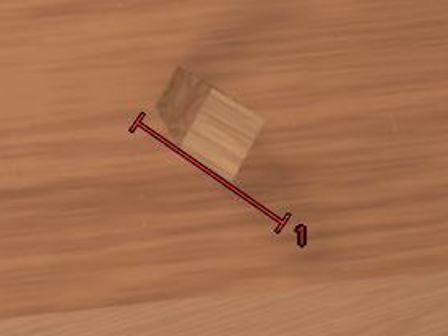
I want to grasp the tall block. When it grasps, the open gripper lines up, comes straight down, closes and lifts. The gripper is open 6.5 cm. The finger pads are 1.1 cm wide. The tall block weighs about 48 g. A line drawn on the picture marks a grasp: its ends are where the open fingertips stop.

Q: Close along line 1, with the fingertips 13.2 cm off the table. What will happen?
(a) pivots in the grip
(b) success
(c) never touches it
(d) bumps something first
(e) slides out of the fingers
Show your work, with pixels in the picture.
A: Open fingertips: (137, 122) and (282, 223)
Way in: clear.
Between the pads: nothing. They close 1.1 cm short of it.
Answer: c
